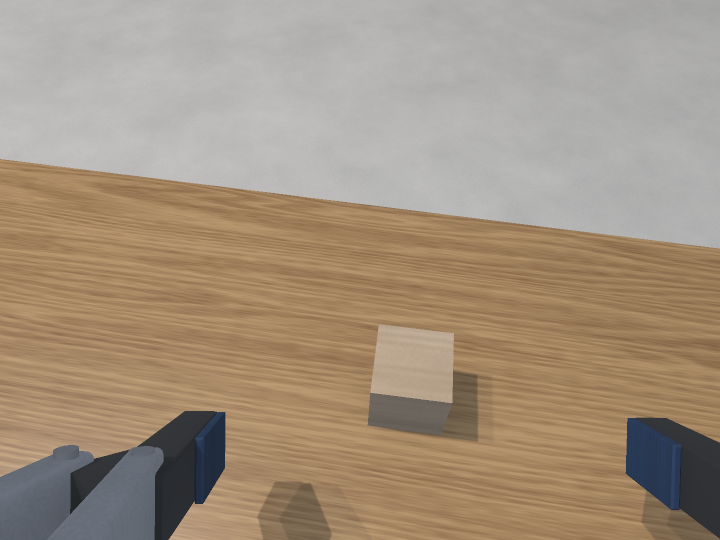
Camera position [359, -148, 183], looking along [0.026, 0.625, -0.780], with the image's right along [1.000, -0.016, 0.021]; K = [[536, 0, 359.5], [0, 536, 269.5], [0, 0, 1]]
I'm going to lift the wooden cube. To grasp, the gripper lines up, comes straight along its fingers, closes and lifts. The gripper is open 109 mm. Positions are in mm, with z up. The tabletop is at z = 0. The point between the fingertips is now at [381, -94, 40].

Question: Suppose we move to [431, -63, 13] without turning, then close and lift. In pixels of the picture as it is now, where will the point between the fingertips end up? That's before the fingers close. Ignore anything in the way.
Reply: [553, 384]

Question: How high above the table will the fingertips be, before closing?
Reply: 13 mm

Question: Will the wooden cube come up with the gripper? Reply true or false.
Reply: false
